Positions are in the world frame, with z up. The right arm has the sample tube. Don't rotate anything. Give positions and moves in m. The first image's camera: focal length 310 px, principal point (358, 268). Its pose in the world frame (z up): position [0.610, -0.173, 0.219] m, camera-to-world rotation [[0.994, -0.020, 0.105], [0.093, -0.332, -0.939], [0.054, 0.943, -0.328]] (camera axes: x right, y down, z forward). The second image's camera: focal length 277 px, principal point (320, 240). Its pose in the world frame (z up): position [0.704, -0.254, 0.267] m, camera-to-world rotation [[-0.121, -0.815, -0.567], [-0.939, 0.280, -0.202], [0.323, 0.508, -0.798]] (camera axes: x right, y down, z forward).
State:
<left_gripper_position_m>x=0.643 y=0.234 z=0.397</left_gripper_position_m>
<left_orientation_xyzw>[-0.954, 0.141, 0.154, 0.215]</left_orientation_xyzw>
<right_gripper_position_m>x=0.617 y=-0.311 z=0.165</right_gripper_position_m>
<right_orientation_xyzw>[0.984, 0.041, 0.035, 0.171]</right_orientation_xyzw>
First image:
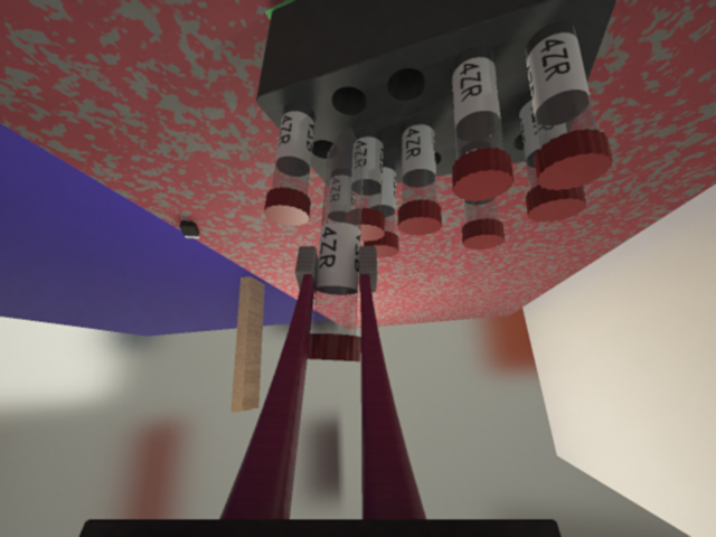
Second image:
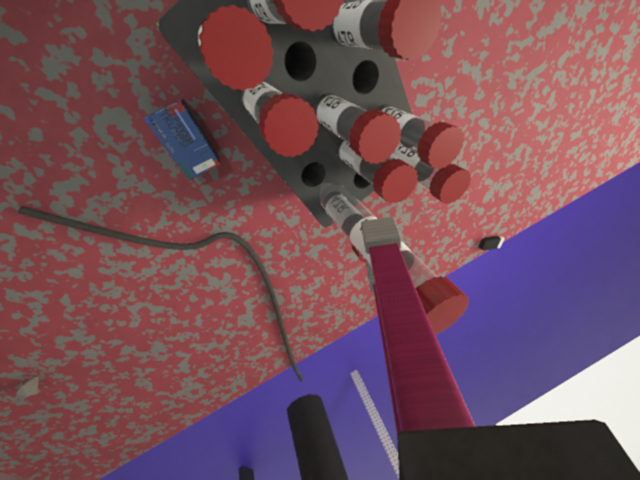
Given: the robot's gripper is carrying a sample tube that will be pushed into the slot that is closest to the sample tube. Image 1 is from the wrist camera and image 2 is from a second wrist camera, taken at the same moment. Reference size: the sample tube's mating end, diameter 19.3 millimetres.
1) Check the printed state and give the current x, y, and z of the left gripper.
x=0.643 y=0.234 z=0.397

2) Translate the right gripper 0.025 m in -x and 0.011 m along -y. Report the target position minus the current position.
x=-0.025 y=-0.011 z=0.000
